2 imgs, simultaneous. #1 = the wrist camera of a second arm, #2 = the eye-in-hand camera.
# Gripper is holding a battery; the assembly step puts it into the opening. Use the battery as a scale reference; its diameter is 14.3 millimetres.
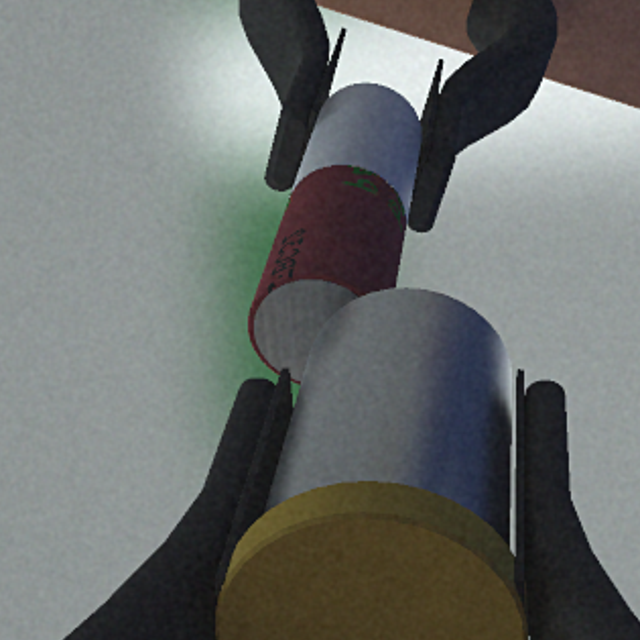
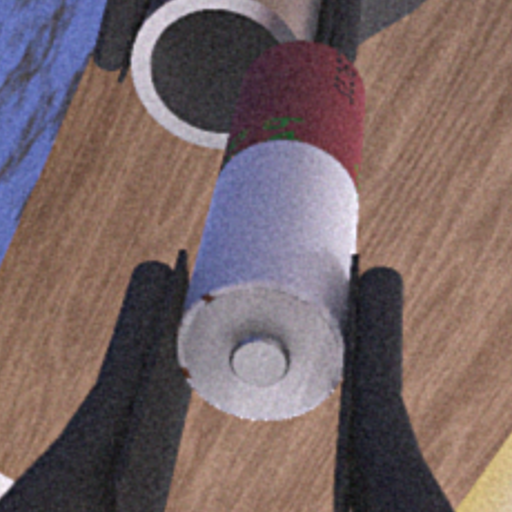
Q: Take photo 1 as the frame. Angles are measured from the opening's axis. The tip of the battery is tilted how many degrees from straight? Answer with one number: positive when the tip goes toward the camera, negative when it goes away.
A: -3°
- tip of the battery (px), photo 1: (316, 333)
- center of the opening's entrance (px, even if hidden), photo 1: (410, 378)
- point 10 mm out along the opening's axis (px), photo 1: (417, 328)
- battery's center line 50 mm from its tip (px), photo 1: (369, 131)
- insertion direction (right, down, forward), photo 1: [0.00, 0.50, -0.87]
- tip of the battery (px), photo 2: (303, 96)
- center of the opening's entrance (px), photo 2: (219, 72)
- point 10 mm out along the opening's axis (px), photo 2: (207, 114)
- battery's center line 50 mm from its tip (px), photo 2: (260, 354)
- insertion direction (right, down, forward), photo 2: [0.05, -0.53, 0.84]
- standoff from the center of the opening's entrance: 4.3 mm
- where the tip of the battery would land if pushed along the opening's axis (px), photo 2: (306, 79)
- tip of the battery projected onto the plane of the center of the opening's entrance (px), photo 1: (310, 355)
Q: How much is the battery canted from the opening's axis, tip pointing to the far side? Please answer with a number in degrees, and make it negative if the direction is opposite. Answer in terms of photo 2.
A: 3
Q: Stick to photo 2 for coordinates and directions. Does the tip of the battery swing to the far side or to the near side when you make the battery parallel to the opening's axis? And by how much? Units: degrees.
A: near side, 3 degrees
